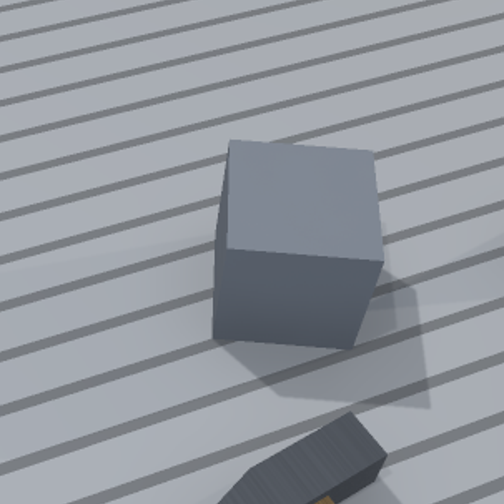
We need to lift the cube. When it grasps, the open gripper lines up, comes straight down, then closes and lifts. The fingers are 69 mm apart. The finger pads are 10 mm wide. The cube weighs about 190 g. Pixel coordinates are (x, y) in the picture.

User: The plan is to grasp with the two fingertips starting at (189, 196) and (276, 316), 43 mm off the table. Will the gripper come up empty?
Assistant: Yes.
